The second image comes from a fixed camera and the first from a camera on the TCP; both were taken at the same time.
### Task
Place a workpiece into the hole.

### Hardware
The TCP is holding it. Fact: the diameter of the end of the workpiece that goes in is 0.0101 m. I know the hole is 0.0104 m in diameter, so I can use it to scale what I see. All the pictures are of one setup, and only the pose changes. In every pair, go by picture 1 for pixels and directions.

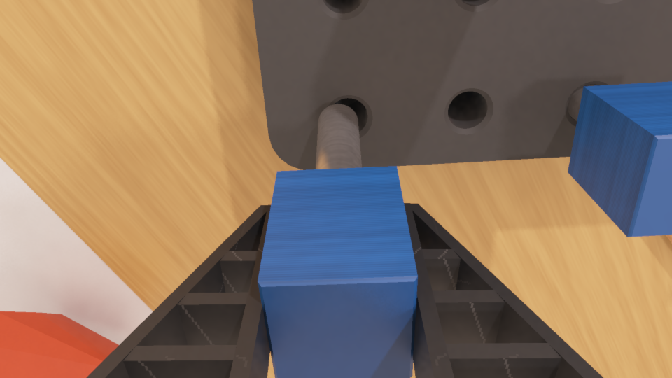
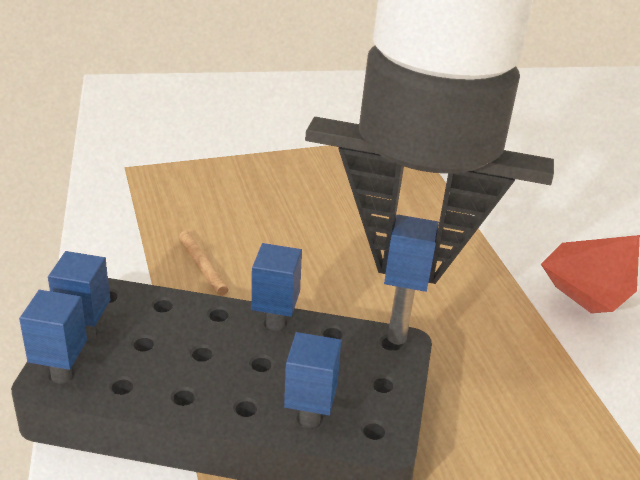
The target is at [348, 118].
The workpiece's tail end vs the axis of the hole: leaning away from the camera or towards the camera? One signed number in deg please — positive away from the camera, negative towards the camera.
+5
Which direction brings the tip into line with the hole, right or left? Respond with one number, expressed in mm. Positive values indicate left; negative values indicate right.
-2.6
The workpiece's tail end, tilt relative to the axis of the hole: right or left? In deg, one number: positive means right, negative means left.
-2
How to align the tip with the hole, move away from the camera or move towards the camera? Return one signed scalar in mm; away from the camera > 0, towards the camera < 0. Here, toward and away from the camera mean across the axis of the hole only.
+1.0

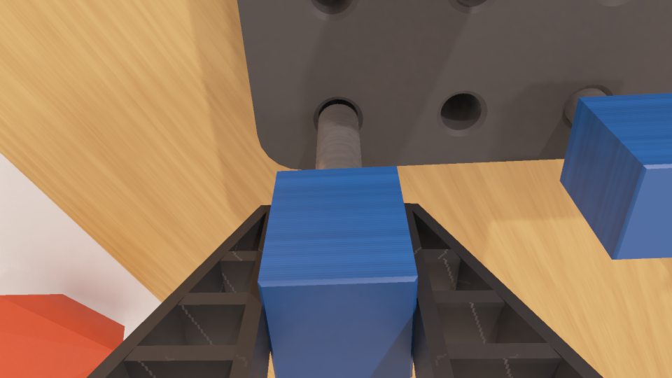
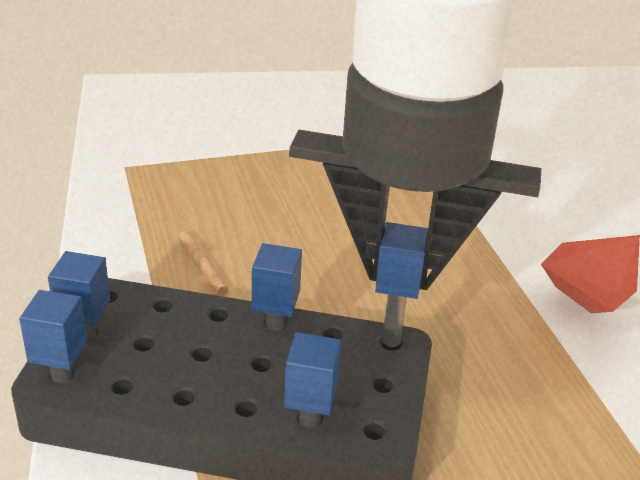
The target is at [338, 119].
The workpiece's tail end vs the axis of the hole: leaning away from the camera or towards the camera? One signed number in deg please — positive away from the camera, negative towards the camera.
0
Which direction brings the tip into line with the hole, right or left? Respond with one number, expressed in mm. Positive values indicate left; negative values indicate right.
0.0
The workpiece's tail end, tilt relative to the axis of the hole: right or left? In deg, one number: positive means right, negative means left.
0
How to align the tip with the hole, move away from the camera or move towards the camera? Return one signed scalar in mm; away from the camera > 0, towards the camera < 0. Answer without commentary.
0.0

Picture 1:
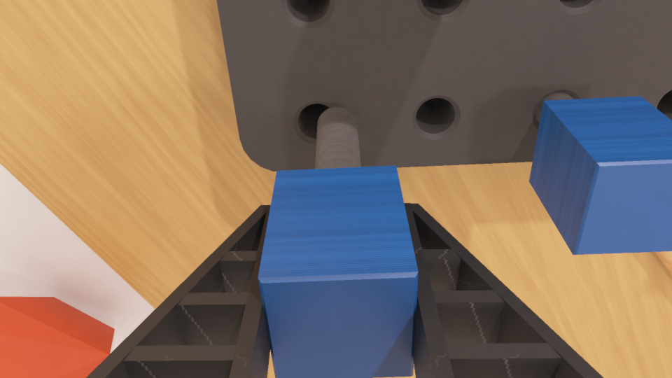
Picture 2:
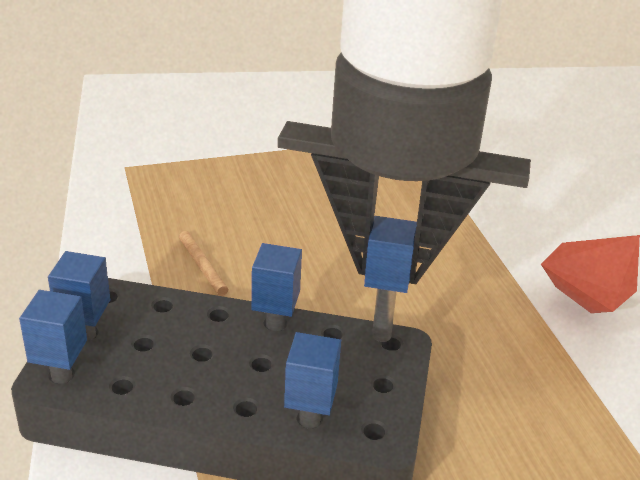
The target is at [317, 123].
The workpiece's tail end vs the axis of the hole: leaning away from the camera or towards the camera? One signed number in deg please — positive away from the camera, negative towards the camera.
0
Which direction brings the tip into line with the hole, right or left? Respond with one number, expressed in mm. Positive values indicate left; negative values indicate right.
+5.2
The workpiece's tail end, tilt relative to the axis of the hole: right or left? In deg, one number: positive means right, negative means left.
0
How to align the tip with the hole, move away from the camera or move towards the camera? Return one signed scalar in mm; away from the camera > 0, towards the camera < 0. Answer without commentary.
+2.3

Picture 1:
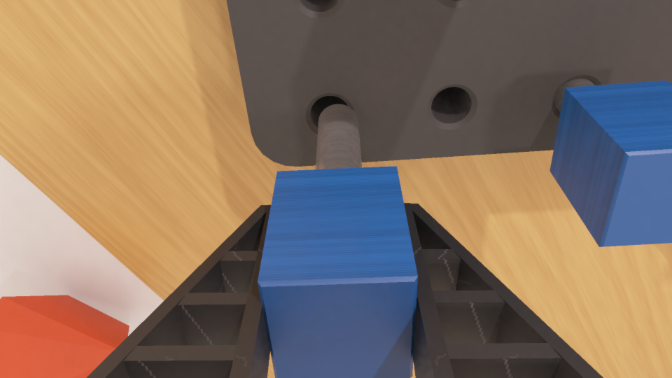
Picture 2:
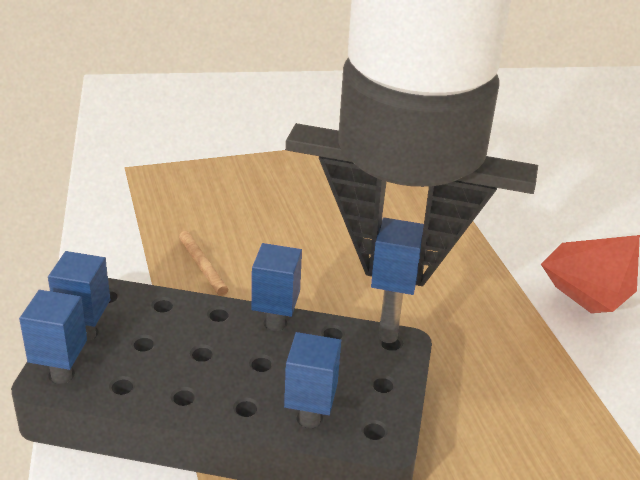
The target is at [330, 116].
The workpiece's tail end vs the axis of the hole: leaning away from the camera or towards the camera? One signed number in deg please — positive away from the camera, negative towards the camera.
0
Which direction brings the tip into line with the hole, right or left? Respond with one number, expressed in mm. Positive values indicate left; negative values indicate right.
+2.1
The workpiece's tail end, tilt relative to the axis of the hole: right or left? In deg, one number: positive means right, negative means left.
0
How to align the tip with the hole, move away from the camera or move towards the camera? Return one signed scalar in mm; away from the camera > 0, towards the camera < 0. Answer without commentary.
0.0

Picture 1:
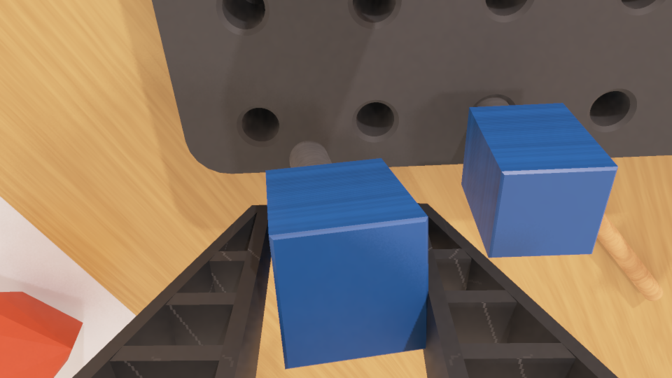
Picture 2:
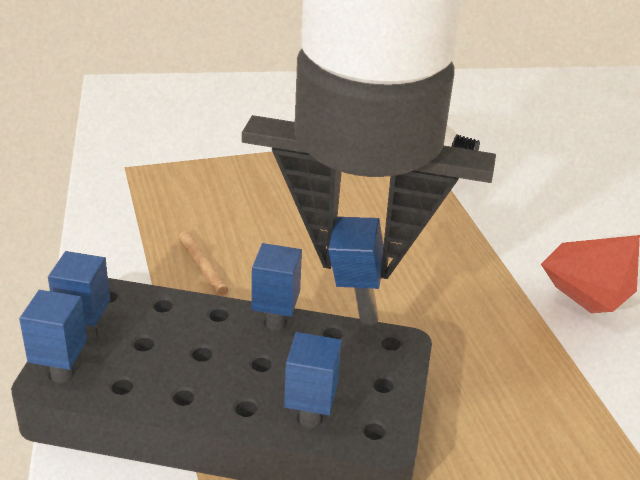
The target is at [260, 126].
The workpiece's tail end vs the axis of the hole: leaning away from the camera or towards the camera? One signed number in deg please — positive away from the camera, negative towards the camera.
-15
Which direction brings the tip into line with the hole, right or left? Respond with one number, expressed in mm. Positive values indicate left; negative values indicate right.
+14.1
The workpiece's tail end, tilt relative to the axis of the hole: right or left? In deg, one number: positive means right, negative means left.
+5
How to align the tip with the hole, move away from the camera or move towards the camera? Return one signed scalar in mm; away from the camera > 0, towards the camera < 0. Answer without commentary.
-1.9
